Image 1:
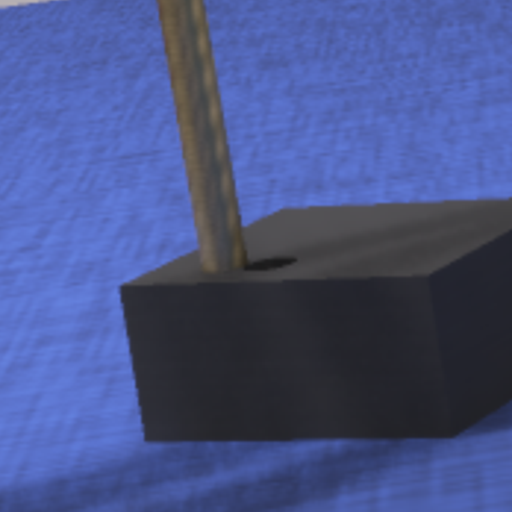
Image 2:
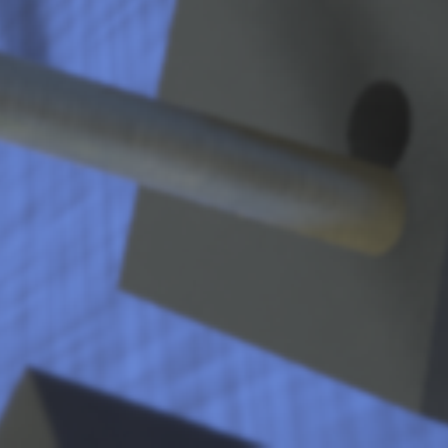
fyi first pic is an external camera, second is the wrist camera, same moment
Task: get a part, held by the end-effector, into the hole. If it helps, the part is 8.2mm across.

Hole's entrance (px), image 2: (378, 127)
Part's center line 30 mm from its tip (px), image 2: (77, 119)

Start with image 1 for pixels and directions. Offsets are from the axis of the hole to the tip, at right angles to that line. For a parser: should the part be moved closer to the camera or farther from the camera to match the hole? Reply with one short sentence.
It should be moved closer to the camera.

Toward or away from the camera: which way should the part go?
Toward the camera
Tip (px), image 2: (377, 210)
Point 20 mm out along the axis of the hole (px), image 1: (252, 154)
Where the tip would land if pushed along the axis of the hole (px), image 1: (225, 268)

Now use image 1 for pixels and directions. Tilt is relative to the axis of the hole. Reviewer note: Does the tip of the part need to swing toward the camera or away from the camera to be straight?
The tip needs to swing 2° away from the camera.

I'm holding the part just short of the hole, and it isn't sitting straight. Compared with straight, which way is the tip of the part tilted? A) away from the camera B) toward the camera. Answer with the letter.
B
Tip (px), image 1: (225, 267)
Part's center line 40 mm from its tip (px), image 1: (188, 45)
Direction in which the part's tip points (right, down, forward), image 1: [0.14, 0.98, 0.12]
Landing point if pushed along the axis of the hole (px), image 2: (380, 211)
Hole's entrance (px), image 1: (270, 264)
